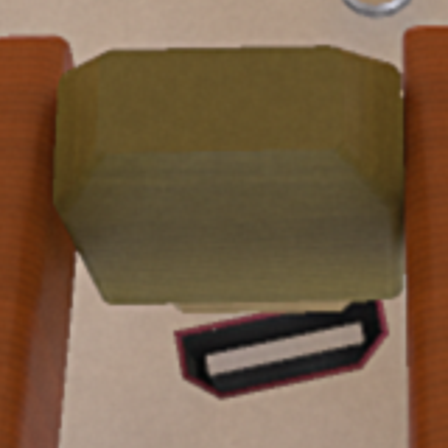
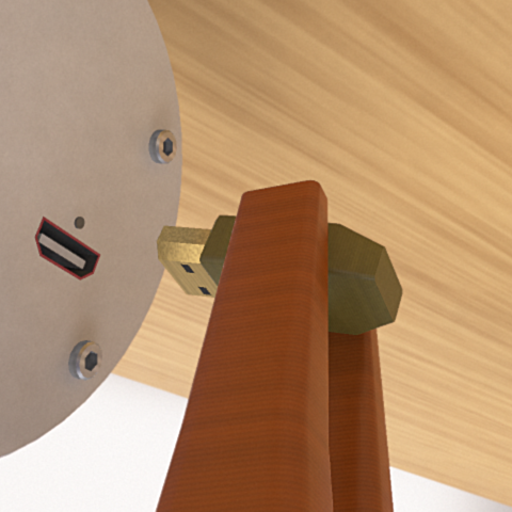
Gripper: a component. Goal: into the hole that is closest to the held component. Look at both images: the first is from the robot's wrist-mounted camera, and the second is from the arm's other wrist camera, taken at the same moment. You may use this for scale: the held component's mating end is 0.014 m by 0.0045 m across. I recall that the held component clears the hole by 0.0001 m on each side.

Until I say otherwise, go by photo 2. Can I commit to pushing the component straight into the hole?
No. Turn the component 11° counterclockwise, as seen from its rear end. Then slide it straight in.
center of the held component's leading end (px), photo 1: (262, 278)
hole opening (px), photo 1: (284, 346)
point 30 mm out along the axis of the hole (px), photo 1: (248, 240)
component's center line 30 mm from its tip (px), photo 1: (226, 123)
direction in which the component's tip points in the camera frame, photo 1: [-0.01, 0.38, 0.92]
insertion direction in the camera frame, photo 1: [0.01, 0.36, 0.93]
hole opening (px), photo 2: (66, 252)
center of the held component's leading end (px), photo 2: (177, 264)
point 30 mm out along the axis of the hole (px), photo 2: (231, 270)
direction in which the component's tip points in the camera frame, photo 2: [-0.94, -0.06, 0.33]
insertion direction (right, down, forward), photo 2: [-0.93, -0.07, 0.36]
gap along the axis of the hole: 20.6 mm
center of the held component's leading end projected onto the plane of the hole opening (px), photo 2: (67, 252)
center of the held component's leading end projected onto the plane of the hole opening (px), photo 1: (285, 346)
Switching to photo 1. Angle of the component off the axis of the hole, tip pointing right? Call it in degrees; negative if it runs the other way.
-1
